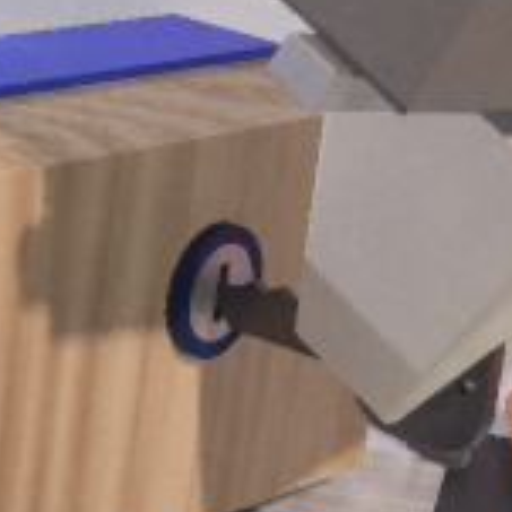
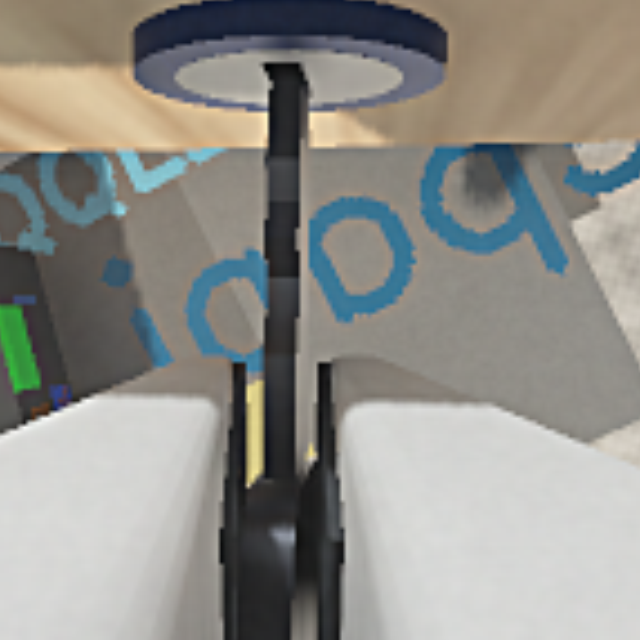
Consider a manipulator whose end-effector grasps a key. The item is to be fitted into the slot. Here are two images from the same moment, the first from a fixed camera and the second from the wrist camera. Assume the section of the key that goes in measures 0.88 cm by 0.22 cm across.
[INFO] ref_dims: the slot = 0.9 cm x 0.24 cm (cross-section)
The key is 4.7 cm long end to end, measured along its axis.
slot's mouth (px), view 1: [221, 292]
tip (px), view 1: [221, 292]
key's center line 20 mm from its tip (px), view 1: [333, 331]
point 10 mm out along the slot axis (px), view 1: [276, 311]
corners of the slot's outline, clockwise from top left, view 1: [220, 264], [230, 261], [222, 320], [212, 323]
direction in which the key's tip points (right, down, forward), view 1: [-0.80, -0.26, 0.54]
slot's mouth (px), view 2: [288, 80]
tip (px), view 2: [288, 82]
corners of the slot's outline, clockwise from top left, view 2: [261, 62], [300, 61], [313, 95], [278, 96]
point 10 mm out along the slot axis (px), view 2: [288, 234]
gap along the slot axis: 0 mm
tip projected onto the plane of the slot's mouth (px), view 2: [288, 80]
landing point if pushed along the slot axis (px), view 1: [221, 292]

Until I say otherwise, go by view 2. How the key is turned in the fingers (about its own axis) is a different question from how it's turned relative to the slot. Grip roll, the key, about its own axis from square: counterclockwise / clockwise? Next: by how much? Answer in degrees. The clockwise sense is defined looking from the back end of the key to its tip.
7° counterclockwise

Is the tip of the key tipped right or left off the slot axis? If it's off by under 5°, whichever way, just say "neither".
neither

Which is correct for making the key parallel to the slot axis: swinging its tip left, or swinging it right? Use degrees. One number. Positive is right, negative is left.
0
